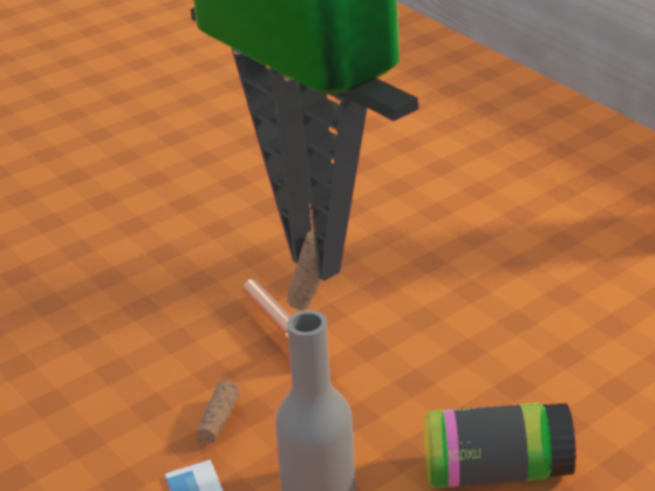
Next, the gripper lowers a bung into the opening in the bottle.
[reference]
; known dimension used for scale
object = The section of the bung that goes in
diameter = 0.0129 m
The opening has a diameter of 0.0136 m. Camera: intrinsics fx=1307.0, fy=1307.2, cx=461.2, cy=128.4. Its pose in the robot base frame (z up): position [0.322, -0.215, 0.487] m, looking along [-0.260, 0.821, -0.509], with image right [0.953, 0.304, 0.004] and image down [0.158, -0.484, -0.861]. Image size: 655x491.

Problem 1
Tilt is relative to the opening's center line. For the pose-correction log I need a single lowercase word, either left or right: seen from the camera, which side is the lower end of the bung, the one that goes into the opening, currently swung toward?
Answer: left

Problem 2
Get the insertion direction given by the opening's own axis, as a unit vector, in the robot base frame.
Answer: [0.00, 0.00, -1.00]

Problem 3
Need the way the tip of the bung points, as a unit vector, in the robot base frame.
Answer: [-0.30, -0.19, -0.93]

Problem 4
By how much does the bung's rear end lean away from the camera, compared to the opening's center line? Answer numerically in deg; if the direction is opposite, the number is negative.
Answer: 2

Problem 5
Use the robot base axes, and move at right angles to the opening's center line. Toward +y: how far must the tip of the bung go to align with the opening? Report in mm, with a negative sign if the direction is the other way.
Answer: 0.6
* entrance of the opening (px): (306, 322)
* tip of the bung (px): (297, 303)
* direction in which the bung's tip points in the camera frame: [-0.35, 0.85, 0.40]
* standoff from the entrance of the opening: 10.8 mm
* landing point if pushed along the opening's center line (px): (299, 321)
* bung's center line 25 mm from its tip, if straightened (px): (294, 258)
